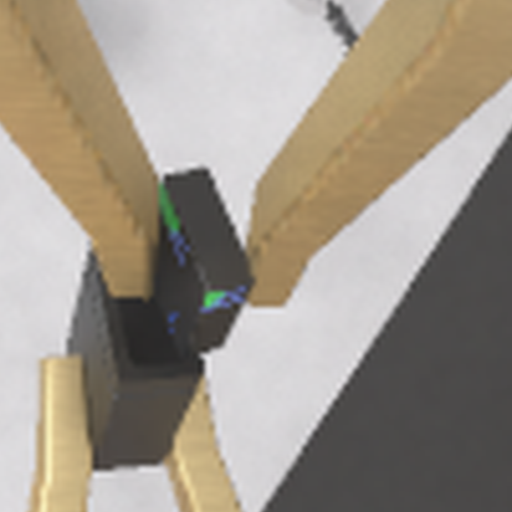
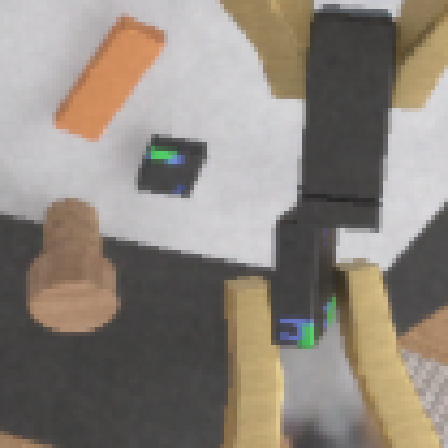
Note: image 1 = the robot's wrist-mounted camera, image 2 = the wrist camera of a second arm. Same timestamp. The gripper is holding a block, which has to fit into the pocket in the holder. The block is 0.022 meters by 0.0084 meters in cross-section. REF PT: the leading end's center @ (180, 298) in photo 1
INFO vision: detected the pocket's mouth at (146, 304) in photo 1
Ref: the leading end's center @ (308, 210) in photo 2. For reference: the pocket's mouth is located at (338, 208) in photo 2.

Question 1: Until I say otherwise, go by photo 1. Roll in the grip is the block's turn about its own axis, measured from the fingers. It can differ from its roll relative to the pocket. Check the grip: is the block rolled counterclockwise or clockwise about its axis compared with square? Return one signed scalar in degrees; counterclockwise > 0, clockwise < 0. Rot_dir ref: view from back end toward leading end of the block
25

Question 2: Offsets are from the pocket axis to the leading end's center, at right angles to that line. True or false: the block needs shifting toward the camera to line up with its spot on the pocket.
True

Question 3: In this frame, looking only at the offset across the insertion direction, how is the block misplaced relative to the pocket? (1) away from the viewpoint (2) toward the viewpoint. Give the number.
1

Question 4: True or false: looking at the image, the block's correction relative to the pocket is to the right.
False

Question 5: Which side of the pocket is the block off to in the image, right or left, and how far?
Right, 5.2 mm

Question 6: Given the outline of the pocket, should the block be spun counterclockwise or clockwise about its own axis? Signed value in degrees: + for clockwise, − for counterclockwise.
10

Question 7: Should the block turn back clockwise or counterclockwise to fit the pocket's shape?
clockwise

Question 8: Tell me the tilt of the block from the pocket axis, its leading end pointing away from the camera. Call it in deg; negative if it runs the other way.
5

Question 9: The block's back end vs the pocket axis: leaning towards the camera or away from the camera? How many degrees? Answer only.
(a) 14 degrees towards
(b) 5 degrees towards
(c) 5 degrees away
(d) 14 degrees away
b

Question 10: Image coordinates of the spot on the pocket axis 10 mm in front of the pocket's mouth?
(157, 273)

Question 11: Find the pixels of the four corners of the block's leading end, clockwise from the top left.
(136, 251), (180, 240), (225, 347), (181, 360)

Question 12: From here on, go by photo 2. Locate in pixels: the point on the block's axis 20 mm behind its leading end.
(305, 308)

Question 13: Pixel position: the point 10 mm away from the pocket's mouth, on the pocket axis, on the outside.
(335, 257)

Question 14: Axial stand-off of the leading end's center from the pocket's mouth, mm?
1.0 mm

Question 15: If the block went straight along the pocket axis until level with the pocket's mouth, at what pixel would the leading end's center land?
(308, 206)

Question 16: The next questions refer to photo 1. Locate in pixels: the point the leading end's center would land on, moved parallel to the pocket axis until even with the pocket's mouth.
(179, 301)
